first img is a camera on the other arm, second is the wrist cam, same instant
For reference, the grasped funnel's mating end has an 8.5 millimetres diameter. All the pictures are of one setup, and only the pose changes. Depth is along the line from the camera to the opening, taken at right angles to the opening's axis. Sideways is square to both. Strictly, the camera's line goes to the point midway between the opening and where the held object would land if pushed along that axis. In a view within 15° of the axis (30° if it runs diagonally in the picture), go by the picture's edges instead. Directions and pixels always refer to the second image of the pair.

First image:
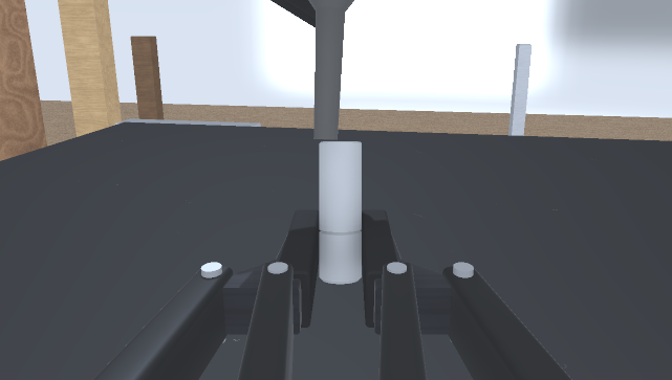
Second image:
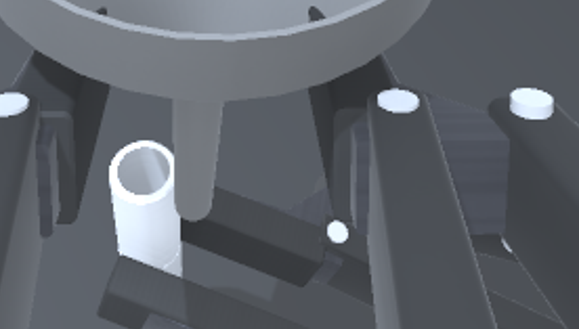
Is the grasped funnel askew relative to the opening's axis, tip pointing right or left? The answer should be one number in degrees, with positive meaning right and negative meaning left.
-2.3

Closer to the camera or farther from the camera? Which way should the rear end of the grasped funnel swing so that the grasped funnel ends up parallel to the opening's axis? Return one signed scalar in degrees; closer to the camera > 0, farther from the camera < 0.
1.5
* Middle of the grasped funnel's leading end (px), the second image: (193, 203)

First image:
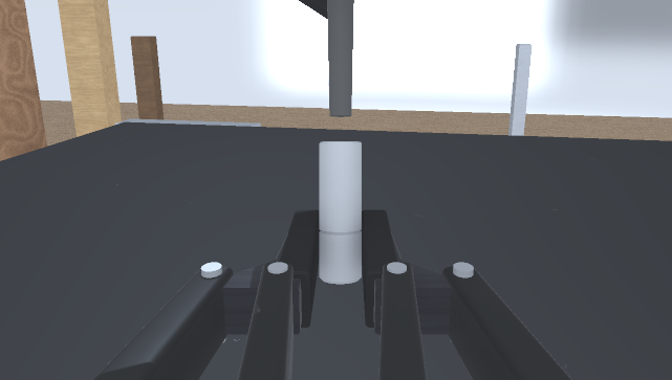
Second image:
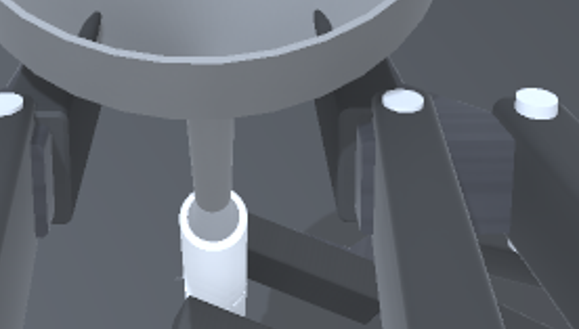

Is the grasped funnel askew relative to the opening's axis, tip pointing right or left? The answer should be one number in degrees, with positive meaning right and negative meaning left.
0.0

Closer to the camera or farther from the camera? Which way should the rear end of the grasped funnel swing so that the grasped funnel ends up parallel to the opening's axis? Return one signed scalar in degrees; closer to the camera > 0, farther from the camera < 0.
0.0
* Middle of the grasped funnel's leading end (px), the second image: (212, 194)

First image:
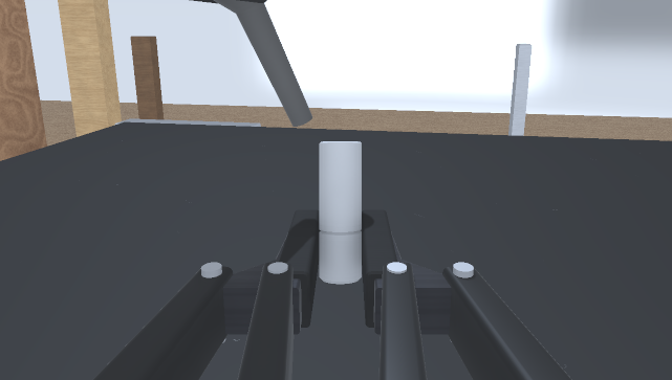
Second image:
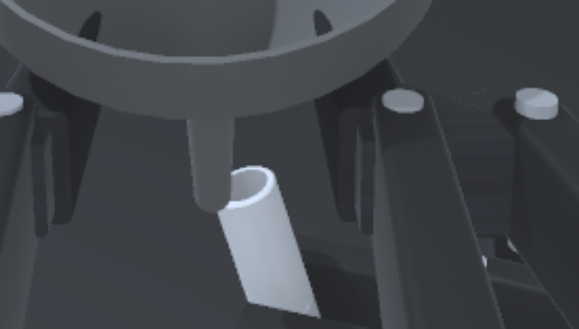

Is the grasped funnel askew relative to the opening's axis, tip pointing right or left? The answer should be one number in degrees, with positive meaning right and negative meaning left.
-9.1

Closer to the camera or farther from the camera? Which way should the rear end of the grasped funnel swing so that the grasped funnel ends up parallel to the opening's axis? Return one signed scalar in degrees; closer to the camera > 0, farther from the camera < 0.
-31.7
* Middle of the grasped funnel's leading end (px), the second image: (212, 194)

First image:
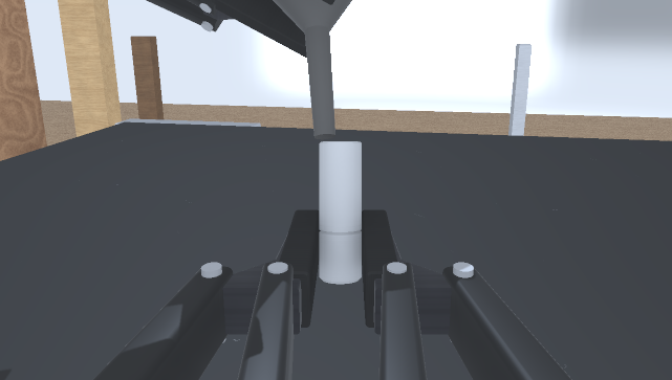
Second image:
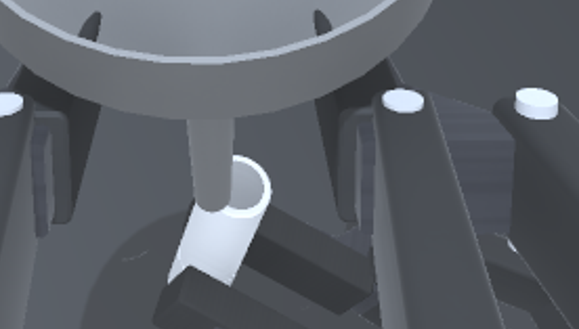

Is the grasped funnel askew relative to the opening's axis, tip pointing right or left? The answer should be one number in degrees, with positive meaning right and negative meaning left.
11.1

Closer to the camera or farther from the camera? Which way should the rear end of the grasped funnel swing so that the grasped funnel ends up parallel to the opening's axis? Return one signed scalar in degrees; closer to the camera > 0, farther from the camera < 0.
-5.8
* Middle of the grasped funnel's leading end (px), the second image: (212, 194)
